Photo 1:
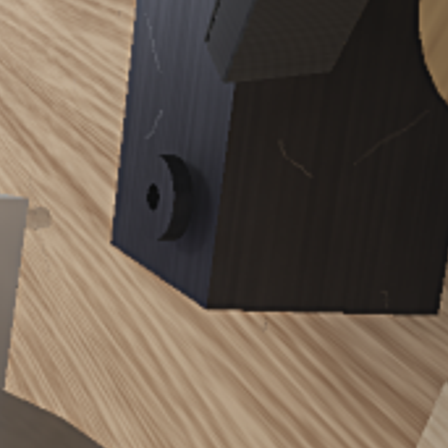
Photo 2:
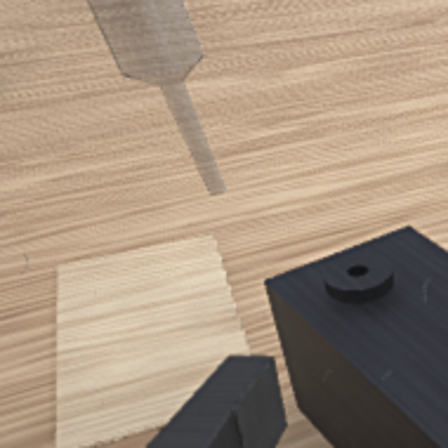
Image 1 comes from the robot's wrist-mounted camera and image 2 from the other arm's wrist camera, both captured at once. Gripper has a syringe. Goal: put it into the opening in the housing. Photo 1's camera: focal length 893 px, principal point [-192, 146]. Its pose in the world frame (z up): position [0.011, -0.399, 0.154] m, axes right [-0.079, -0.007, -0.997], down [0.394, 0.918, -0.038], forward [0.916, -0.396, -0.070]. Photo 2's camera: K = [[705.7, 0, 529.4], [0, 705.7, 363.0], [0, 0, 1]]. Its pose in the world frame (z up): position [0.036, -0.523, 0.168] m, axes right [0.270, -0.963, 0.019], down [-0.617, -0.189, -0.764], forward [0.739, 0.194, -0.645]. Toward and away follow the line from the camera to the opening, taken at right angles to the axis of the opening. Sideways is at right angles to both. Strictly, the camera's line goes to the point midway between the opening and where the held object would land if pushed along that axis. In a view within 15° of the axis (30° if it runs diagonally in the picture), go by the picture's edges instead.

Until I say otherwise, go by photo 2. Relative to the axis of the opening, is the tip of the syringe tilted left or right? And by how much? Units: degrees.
Right, 6.9°
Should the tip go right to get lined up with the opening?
Yes
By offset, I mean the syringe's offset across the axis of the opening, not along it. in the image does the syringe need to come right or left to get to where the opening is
right
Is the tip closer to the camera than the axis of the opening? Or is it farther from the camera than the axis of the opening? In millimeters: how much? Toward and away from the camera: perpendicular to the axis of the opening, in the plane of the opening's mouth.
Closer, 10.5 mm
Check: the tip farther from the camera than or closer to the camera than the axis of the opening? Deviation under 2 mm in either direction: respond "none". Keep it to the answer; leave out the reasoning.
Closer
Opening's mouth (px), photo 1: [153, 197]
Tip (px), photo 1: [46, 217]
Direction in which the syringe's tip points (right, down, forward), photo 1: [0.99, -0.05, 0.16]
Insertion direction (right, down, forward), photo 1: [1.00, 0.04, 0.07]
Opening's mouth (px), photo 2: [357, 270]
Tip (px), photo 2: [218, 191]
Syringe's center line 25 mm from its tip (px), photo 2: [153, 41]
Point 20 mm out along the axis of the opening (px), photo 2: [344, 186]
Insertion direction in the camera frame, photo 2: [-0.02, 0.76, 0.65]
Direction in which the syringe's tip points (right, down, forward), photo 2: [0.11, 0.75, 0.65]
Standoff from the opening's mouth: 27.4 mm
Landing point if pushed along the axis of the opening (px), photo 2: [254, 317]
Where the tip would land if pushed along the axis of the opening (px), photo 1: [228, 223]
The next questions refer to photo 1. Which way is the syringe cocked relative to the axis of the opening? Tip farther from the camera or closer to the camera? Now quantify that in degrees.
Can't tell exactly from this view: somewhere between 16.0° closer and 13.0° farther. I'd look again from closer, or from another side.
